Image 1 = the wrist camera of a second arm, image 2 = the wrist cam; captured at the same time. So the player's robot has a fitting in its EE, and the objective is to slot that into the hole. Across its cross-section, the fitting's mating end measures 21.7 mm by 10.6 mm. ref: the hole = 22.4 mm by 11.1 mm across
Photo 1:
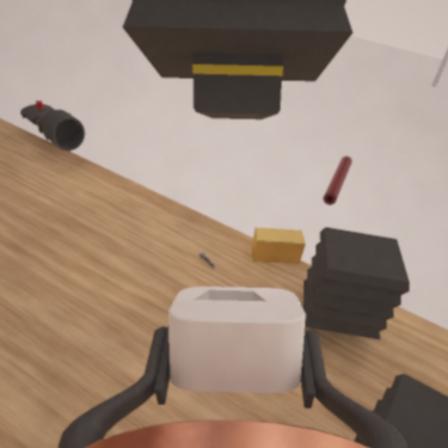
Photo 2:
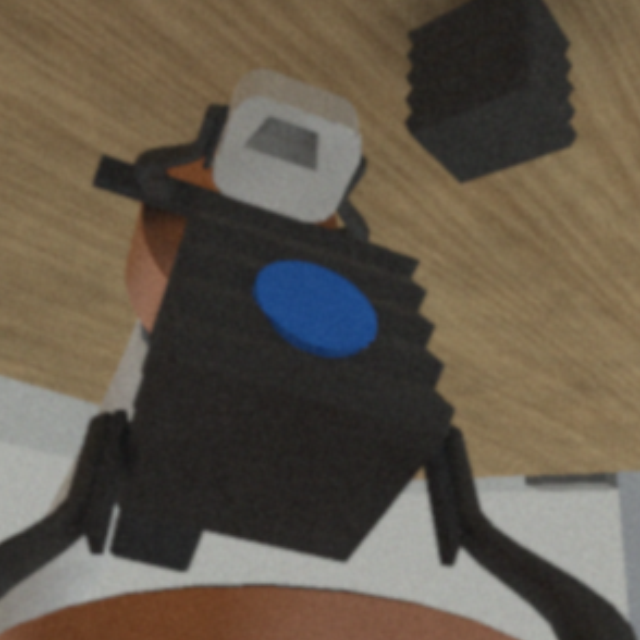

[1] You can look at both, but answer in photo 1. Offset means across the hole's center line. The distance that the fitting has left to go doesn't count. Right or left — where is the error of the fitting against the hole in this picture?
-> Right
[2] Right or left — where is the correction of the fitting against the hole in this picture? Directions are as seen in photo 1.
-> Left
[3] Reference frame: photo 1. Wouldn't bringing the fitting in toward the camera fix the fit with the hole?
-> No
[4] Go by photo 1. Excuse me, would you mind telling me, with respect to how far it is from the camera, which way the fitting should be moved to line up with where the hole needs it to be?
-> Farther from the camera
